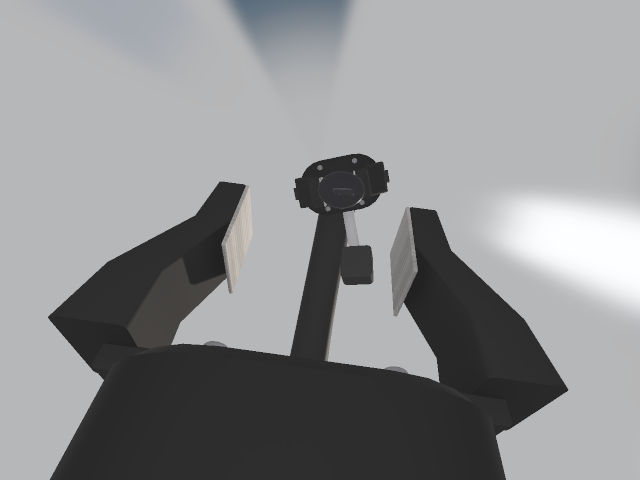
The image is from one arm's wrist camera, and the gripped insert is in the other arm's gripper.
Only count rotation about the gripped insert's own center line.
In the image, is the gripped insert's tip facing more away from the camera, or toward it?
toward
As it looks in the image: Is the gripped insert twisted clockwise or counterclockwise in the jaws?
clockwise
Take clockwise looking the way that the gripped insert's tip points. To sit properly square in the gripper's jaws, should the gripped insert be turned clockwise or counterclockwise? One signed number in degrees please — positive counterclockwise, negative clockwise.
-14
